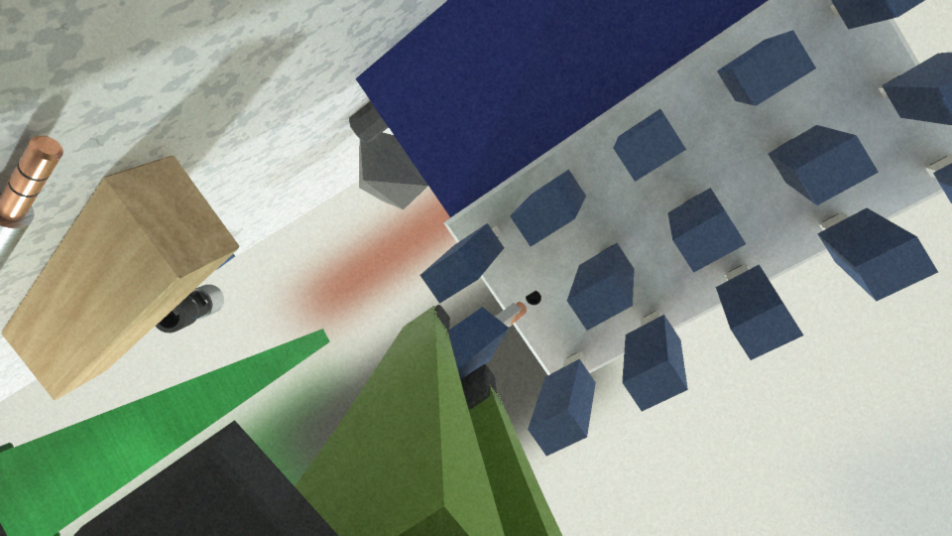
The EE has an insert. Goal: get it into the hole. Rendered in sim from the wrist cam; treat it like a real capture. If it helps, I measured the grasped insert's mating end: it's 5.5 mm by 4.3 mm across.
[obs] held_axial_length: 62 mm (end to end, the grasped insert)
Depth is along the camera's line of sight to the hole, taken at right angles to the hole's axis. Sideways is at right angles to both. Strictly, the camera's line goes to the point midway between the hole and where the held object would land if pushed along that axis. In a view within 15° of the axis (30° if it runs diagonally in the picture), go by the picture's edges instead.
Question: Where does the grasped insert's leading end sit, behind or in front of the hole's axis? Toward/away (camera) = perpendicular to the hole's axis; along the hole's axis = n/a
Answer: In front
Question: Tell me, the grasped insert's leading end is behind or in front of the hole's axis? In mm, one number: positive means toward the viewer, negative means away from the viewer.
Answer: 4.6
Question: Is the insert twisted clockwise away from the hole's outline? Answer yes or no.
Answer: No
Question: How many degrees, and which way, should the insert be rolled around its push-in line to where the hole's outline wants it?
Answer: 25.9° clockwise.
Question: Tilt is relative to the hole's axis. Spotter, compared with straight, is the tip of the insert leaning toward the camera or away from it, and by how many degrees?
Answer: Toward the camera, 9.0°
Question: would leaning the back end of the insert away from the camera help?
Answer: no
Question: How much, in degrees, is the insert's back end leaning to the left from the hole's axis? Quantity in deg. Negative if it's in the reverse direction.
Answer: 13.5
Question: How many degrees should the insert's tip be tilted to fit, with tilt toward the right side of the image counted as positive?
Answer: -13.5°
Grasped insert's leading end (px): x=519, y=308
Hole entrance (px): x=533, y=297
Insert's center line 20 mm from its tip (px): x=492, y=329
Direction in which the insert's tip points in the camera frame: [0.51, -0.29, 0.81]
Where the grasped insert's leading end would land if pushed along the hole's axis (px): x=532, y=284
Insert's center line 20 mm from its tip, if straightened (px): x=508, y=329
